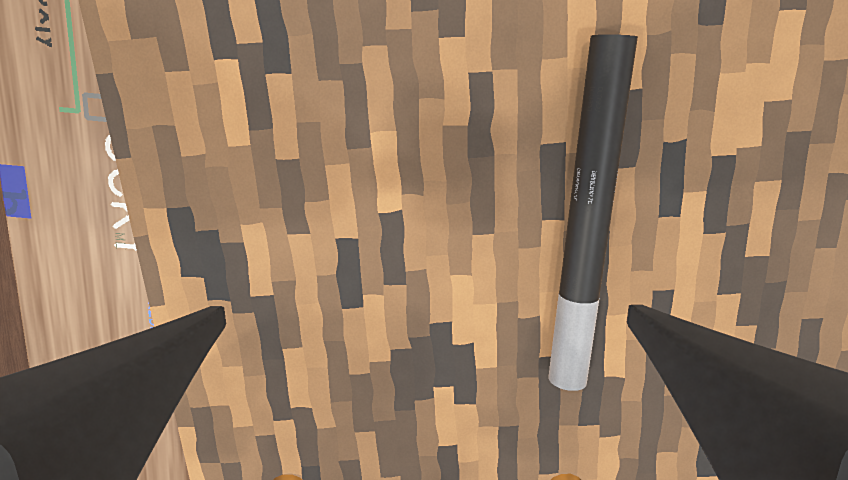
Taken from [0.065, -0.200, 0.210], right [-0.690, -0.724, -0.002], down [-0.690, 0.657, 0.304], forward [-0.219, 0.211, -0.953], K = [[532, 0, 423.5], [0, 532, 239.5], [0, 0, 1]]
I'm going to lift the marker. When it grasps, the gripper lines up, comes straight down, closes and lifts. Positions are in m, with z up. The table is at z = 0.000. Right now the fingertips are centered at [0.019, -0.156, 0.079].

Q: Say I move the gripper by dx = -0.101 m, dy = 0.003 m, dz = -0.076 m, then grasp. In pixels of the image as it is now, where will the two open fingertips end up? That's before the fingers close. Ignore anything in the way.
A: [454, 393] and [697, 392]

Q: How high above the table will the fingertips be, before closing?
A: 0.003 m

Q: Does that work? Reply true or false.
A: false
